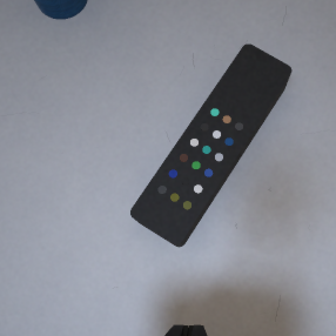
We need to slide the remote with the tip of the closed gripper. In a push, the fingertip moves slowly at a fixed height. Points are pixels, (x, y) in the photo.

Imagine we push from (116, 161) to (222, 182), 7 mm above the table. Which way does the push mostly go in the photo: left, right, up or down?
right

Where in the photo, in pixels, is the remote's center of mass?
(214, 144)

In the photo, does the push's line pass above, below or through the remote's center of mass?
Below it

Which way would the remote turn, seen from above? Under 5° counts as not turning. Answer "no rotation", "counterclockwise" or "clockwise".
counterclockwise
